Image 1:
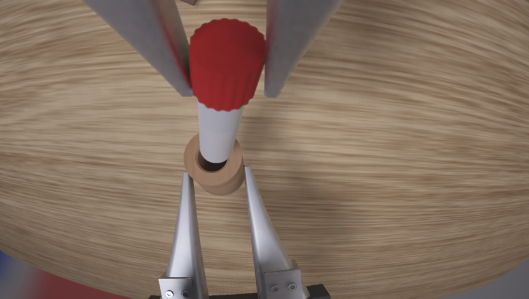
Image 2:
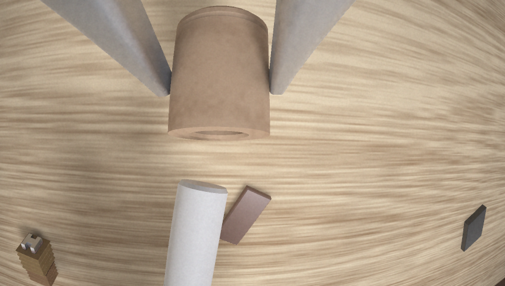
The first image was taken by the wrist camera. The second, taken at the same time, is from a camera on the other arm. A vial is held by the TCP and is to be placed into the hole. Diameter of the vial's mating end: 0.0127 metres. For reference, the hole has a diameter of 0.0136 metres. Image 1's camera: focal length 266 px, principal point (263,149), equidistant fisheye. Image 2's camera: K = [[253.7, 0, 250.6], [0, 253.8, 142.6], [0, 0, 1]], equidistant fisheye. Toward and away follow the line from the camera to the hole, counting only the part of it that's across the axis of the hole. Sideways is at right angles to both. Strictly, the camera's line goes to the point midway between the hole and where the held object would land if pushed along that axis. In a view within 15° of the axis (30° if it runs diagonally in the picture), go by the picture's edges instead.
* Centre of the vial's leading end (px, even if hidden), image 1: (216,148)
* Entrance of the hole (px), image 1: (212,156)
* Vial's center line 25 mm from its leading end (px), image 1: (219,119)
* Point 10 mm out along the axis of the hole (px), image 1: (208,148)
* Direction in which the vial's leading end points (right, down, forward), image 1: [-0.20, 0.35, 0.92]
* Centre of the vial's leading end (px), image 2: (203,184)
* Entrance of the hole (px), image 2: (218,135)
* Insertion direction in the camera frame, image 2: [0.00, -0.99, 0.10]
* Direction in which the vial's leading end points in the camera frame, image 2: [0.19, -0.98, 0.09]
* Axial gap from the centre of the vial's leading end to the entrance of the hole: 12.4 mm
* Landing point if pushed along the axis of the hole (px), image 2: (204,134)
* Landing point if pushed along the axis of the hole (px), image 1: (220,157)
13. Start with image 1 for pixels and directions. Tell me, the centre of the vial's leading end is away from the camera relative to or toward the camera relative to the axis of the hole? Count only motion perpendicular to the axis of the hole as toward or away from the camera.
Toward
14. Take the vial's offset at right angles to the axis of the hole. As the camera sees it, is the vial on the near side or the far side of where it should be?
the near side
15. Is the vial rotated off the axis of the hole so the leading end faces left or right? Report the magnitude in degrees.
10 degrees left
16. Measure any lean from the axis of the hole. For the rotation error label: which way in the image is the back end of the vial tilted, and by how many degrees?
Right, 10°
